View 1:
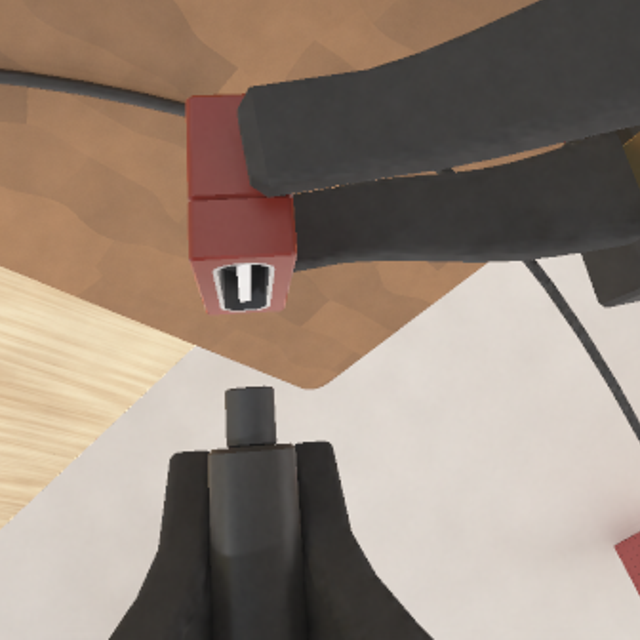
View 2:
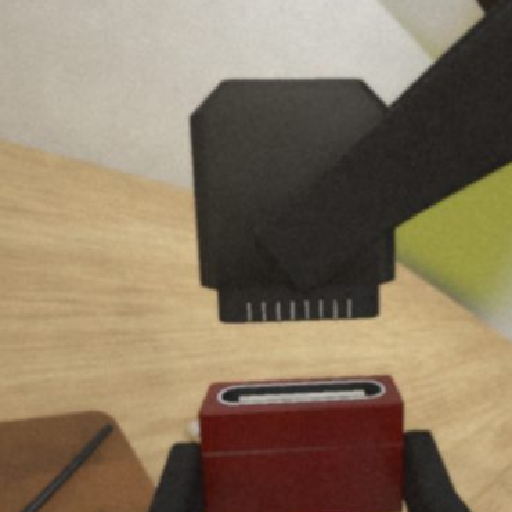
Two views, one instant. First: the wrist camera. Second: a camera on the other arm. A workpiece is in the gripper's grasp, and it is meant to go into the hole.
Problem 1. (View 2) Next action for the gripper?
It's lined up and straight, so slide it straight in.
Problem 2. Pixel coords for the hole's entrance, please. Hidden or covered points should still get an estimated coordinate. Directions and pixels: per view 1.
[244, 290]
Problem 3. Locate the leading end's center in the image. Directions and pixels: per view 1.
[249, 395]
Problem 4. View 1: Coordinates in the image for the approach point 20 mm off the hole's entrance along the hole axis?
[251, 427]
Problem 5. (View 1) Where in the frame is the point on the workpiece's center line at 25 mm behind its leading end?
[258, 591]
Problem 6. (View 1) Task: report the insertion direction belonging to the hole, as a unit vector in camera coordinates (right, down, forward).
[-0.07, -0.93, 0.36]
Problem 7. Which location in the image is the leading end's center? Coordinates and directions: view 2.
[300, 316]
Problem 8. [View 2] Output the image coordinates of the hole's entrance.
[302, 392]
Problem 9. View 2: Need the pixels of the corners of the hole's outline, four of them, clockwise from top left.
[224, 388], [377, 381], [383, 396], [219, 403]
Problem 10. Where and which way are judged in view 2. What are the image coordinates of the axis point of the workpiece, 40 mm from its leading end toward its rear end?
[293, 102]
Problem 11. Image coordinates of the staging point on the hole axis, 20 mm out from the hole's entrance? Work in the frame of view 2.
[299, 295]
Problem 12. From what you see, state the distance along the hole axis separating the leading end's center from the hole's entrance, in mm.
16 mm
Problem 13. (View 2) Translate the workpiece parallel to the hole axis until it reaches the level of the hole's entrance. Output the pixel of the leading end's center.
[302, 392]
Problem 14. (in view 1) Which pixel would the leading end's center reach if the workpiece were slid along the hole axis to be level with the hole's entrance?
[244, 290]
